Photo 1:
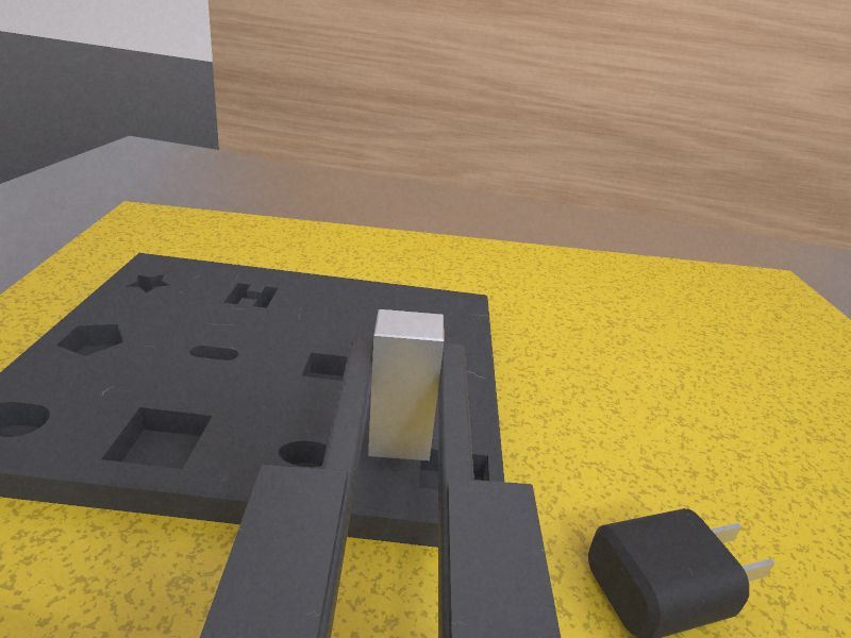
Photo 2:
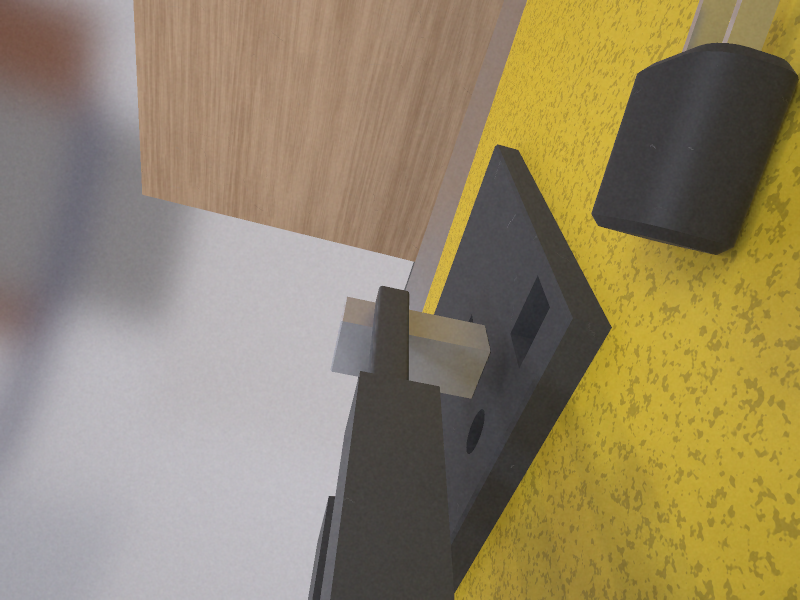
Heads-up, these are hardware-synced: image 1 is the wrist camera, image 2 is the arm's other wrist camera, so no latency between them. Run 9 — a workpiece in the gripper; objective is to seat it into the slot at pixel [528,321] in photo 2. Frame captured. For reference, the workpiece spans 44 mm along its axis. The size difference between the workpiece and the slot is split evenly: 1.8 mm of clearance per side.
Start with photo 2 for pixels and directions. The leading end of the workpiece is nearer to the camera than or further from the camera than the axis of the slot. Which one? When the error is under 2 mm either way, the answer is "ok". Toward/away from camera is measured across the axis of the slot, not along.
Further
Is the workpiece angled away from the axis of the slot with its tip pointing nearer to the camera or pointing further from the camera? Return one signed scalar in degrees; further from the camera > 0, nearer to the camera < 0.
-1
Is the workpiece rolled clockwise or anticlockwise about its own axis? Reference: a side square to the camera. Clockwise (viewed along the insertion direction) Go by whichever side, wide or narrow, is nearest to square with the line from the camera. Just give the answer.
Clockwise
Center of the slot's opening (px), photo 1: (454, 470)
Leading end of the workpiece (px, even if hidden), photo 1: (400, 443)
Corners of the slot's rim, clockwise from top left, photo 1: (421, 447), (488, 455), (490, 495), (418, 487)
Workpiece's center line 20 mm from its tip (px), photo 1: (404, 392)
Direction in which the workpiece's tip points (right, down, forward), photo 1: [-0.08, 0.85, 0.52]
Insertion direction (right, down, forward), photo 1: [-0.11, 0.85, 0.51]
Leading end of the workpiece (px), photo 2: (479, 362)
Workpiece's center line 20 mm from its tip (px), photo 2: (415, 349)
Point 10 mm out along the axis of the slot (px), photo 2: (495, 313)
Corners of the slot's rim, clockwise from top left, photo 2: (537, 275), (550, 307), (519, 368), (510, 333)
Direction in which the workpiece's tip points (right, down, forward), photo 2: [0.97, 0.21, 0.11]
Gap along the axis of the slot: 9 mm
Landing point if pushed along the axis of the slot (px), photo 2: (505, 368)
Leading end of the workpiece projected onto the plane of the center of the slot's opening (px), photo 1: (397, 463)
